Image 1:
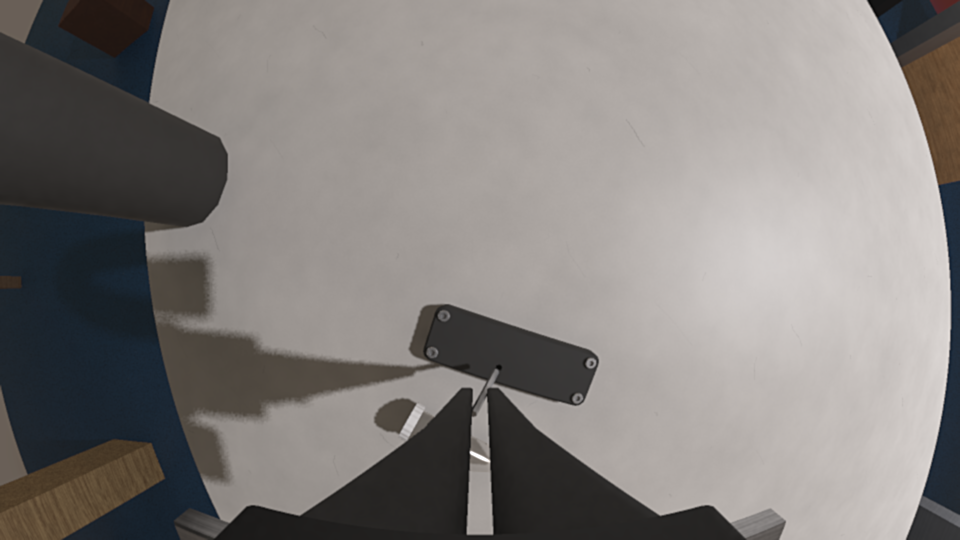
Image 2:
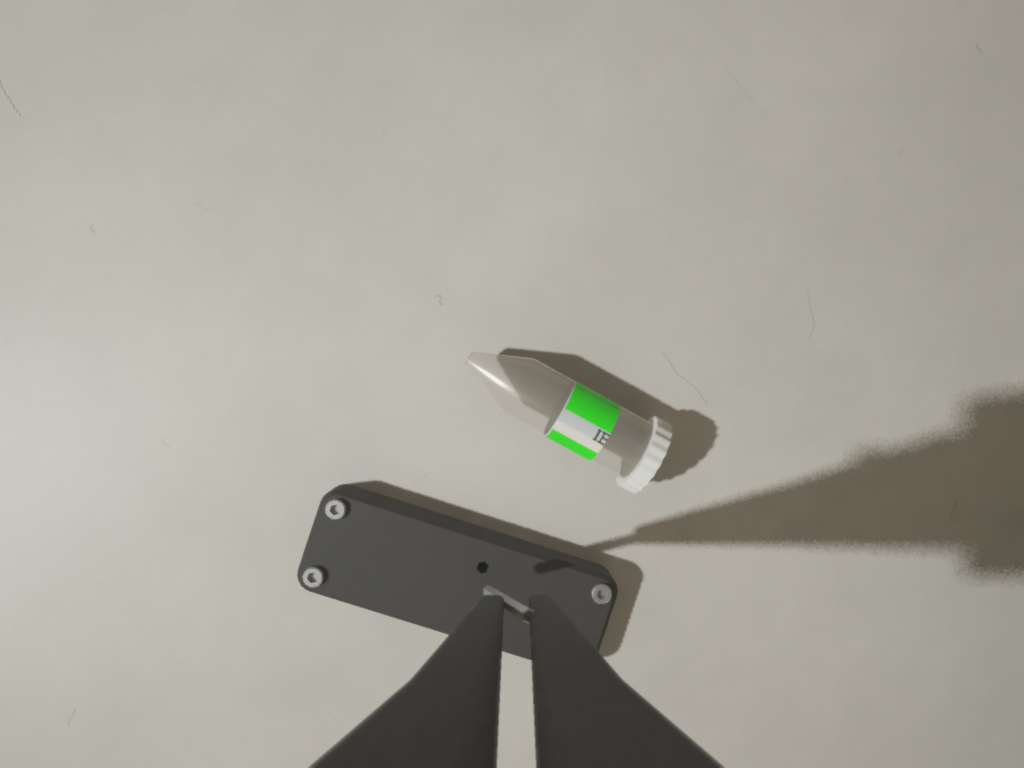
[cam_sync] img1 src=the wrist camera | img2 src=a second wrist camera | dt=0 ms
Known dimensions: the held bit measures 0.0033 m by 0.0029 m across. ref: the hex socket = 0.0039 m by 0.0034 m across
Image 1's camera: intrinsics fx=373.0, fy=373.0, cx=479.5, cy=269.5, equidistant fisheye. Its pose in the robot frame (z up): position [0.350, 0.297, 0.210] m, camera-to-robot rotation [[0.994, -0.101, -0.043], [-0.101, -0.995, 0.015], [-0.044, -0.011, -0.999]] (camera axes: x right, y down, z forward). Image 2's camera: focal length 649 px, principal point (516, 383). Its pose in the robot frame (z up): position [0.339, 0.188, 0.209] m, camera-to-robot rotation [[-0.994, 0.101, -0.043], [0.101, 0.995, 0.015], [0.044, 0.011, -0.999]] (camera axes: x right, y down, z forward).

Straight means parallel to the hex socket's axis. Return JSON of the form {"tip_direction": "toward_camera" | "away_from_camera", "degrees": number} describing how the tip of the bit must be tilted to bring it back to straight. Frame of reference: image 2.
{"tip_direction": "toward_camera", "degrees": 11}
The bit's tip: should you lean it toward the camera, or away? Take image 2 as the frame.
toward
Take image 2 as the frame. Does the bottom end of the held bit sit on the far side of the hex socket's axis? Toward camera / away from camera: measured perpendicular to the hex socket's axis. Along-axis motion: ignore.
Yes
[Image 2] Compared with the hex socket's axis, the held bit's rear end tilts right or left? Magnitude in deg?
12° right
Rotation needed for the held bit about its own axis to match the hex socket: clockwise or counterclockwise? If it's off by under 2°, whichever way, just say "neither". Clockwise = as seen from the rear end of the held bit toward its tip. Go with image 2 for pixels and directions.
Clockwise
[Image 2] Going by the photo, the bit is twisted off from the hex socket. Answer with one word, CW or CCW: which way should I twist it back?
CW
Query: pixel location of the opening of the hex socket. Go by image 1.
(498, 367)
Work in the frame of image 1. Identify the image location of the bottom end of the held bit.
(495, 371)
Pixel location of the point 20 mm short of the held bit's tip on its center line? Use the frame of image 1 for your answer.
(486, 389)
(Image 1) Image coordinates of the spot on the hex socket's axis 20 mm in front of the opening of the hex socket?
(499, 377)
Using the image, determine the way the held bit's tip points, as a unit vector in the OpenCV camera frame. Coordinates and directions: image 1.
[0.26, -0.17, 0.95]
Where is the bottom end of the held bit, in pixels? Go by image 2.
(488, 590)
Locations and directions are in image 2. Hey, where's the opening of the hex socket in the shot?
(482, 567)
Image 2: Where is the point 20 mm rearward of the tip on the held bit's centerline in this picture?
(505, 601)
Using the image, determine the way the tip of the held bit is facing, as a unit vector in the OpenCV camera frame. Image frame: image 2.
[-0.26, 0.17, 0.95]
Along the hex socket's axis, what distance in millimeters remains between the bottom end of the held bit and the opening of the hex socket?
15.6 mm
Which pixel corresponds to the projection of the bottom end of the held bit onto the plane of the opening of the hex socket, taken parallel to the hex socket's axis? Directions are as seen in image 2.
(488, 574)
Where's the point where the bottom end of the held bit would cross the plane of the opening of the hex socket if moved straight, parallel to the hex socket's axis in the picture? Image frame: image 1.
(495, 364)
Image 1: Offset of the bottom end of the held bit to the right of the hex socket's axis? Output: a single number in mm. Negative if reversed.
-1.6
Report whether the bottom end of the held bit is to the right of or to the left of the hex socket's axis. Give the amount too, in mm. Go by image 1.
1.6 mm left
